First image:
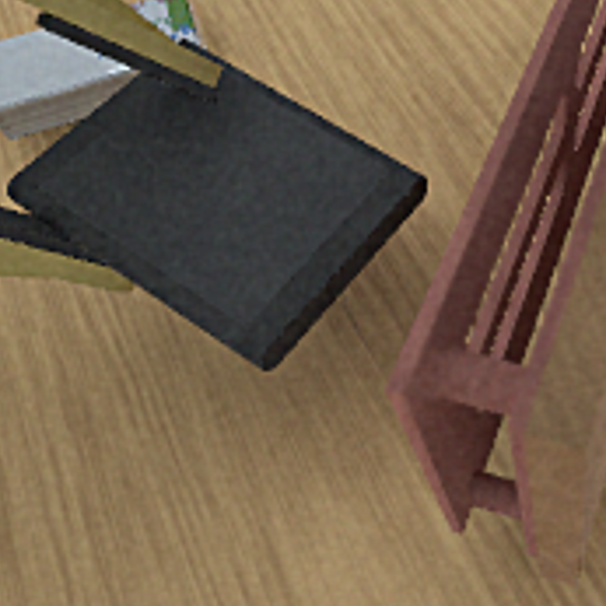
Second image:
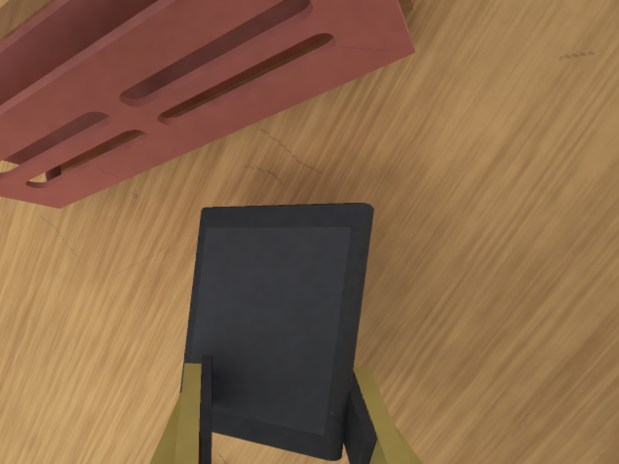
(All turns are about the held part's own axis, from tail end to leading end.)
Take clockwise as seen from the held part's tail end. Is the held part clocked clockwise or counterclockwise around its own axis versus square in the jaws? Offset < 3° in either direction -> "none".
Counterclockwise

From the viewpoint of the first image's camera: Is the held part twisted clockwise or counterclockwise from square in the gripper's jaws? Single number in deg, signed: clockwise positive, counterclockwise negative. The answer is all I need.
31

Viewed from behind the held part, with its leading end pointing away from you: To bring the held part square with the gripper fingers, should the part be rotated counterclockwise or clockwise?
Clockwise

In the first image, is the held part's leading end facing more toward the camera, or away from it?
Toward

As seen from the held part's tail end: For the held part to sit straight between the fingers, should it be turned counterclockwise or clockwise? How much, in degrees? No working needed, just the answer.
Clockwise, 31°
